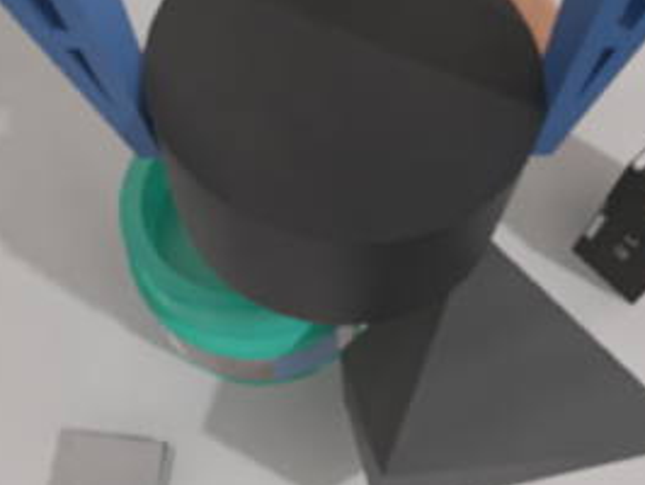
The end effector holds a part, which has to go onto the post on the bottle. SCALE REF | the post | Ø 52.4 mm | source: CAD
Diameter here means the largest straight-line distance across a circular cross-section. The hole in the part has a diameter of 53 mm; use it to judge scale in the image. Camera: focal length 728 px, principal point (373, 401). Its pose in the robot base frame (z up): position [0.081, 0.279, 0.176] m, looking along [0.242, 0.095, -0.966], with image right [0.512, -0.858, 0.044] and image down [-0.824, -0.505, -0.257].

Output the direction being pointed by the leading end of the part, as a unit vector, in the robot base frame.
[-0.09, 0.01, -1.00]

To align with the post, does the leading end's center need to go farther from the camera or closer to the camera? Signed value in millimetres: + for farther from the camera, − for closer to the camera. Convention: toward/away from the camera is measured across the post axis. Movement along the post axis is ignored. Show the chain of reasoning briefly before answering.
Leading end at (340, 177), post at (244, 199)
Gap along the axis ≈ 24.2 mm
Pushed straight on, it lands at (340, 242)
Its miss has a component of 53.8 px closer to the camera
Scale that way ≈ 4.37 px/mm
Offset = 53.8 / 4.37 = 12.3 mm
Answer: +12.3

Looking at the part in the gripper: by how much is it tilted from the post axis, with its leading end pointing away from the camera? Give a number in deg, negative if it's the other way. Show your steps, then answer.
If it were straight, the part would be seen about 32° from end-on
It's seen about 36° from end-on
Its rear end leans 36 - 32 = 4° farther from the camera, so its leading end points closer to the camera
Answer: -4

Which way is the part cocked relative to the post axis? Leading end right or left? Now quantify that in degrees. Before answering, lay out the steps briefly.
Leading end at (340, 177)
20 mm back along its center line: (347, 94)
If it were straight, that would be at (340, 102)
The difference has a component of 8.2 px right
At about 6.77 px/mm, that's 8.2 / 6.77 = 1.2 mm
Its rear end leans asin(1.2 / 20) = 3° that way, so its leading end points left
Answer: Left, 3°

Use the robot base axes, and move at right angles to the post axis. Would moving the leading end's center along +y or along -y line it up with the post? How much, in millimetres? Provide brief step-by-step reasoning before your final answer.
Move right ≈ -18.3 mm, along [0.63, -0.78, 0.00]
Move farther from the camera ≈ 12.3 mm, along [0.78, 0.63, 0.00]
y: -18.3 × -0.78 + 12.3 × 0.63 = 22.0 mm
Answer: +y, 22.0 mm

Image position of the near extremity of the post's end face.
(257, 310)

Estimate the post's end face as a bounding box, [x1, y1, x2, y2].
[122, 95, 364, 311]

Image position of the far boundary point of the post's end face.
(233, 96)

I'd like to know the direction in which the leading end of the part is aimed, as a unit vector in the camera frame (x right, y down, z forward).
[-0.09, 0.32, 0.94]
